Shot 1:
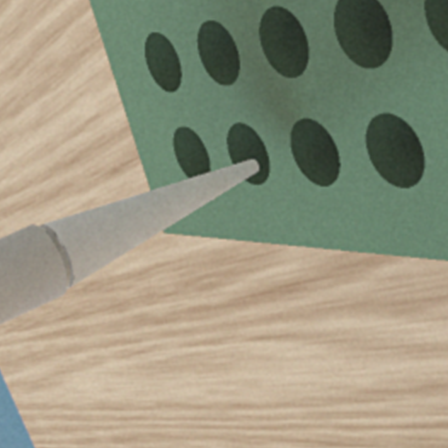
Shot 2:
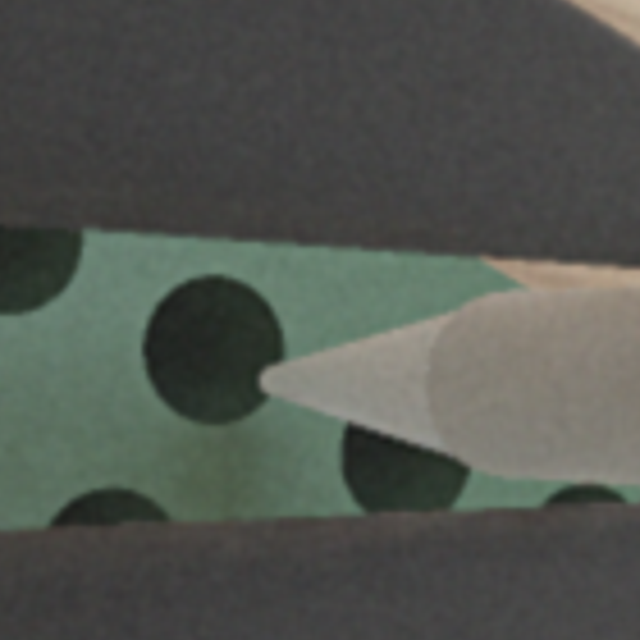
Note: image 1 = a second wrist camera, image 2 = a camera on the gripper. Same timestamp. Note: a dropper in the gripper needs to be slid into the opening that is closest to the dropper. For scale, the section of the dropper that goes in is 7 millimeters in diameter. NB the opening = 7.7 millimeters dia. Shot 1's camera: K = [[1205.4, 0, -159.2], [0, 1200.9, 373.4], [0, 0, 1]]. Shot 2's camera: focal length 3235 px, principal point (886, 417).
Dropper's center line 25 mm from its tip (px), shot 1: (47, 259)
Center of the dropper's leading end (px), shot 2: (274, 381)
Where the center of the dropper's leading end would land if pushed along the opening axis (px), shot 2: (224, 380)
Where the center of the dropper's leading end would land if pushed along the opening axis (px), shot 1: (304, 142)
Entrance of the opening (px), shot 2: (214, 350)
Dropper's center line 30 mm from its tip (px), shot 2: (562, 384)
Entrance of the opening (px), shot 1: (314, 152)
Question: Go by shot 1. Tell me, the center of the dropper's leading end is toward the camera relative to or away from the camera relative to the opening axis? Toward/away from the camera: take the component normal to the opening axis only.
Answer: Away
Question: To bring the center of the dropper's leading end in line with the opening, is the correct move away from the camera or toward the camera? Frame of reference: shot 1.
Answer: Toward
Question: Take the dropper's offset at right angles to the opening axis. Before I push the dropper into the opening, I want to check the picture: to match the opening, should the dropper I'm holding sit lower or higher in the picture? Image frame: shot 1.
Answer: lower
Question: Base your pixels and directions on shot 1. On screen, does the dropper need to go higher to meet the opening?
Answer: No
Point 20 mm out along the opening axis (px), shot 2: (383, 348)
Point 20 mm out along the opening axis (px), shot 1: (152, 226)
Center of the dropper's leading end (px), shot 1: (254, 165)
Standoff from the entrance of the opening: 6.4 mm
